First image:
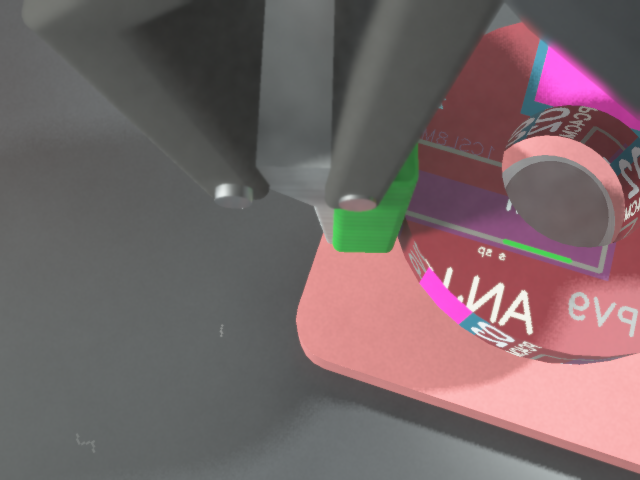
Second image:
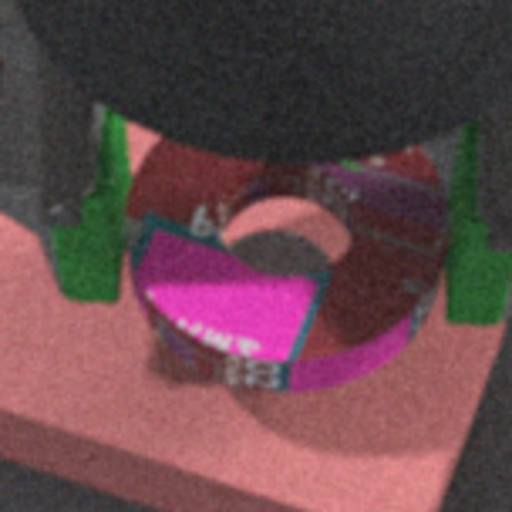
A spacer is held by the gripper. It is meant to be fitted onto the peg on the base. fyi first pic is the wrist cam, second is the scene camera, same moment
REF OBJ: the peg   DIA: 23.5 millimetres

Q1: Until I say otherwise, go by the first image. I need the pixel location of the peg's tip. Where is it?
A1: (555, 210)

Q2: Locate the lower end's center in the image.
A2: (554, 198)

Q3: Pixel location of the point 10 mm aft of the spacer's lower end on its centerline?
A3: (576, 176)

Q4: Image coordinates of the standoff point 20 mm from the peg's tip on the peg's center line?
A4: (599, 170)

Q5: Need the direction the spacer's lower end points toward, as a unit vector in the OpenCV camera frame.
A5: [0.01, 0.29, 0.96]

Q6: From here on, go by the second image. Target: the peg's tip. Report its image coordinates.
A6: (273, 275)

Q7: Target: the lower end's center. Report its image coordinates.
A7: (286, 254)

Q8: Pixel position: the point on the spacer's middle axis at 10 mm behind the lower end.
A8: (287, 222)

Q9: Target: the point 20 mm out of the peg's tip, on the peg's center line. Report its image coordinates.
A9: (273, 209)

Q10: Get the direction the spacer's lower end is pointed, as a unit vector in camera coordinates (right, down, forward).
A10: [-0.01, 0.38, 0.93]

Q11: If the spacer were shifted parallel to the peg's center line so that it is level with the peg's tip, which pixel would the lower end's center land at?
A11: (285, 275)

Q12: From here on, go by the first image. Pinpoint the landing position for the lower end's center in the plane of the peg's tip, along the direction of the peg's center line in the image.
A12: (542, 210)

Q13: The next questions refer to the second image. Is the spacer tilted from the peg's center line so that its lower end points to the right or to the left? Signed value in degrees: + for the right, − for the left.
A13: 0

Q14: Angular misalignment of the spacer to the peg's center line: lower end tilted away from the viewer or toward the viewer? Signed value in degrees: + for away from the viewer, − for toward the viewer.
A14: 1

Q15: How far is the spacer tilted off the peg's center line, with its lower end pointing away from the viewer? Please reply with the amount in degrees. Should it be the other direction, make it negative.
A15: 1
